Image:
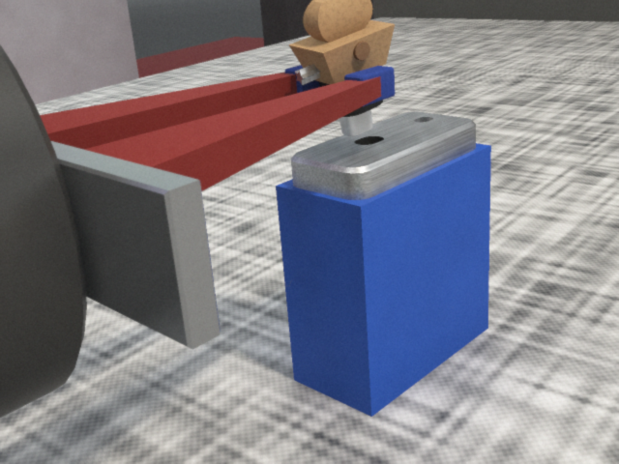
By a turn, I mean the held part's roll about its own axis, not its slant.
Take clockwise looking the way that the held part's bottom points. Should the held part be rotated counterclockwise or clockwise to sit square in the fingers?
Counterclockwise
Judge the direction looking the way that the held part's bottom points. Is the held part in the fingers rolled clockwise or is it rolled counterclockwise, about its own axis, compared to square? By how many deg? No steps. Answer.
13 degrees clockwise
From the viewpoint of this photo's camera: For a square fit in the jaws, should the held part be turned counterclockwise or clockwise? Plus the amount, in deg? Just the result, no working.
13 degrees counterclockwise
